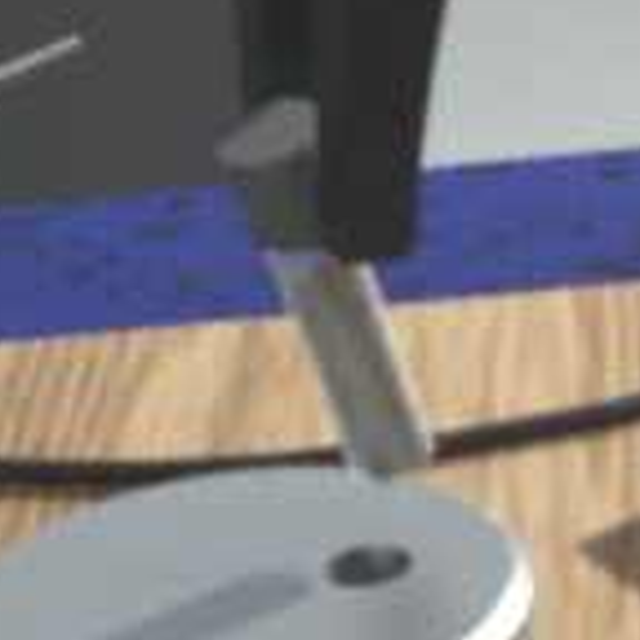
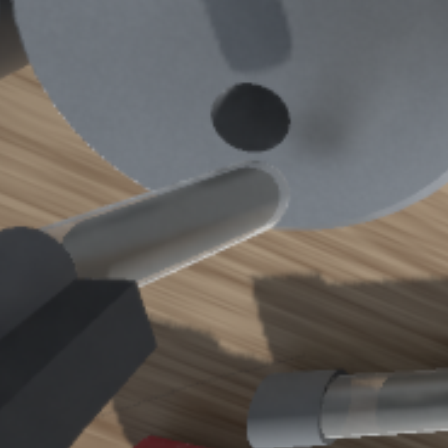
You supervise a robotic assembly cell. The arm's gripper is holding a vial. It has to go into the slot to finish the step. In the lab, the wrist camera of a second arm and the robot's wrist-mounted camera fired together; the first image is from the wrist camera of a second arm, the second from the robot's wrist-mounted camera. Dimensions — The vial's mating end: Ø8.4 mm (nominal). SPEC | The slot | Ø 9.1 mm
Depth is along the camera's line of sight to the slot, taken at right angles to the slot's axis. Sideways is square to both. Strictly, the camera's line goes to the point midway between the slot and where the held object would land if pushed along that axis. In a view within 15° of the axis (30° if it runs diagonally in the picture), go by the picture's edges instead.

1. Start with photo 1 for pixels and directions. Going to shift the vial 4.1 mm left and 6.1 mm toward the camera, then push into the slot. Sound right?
No. Tilt the vial's rear end 10° right and 12° away from the camera, pivoting on its leading end. Then make that move, and slide it straight in.

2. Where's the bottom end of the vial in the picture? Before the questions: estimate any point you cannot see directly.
x=393, y=463

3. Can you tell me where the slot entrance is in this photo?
x=367, y=565

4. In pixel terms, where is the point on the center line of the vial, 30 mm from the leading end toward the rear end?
x=298, y=209

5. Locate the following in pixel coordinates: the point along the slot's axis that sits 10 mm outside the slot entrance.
x=351, y=473

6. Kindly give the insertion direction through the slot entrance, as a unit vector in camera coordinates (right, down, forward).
[0.08, 0.82, 0.56]

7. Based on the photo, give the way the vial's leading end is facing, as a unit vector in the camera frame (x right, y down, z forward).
[0.21, 0.66, 0.72]

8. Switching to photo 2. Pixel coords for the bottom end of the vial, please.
x=257, y=194

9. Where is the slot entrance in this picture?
x=250, y=118

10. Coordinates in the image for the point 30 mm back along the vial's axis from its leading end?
x=5, y=292

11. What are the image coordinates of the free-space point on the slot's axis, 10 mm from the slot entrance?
x=199, y=155

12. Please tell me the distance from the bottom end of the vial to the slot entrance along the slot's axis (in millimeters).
7.6 mm

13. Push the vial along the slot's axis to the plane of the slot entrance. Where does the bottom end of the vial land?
x=291, y=164

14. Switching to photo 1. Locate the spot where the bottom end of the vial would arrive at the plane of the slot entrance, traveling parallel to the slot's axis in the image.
x=404, y=532

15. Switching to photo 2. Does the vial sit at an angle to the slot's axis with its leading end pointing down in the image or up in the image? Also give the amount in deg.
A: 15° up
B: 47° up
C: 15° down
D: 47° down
C

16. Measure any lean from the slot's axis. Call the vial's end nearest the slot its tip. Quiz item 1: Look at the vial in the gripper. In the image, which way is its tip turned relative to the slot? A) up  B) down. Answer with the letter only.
B
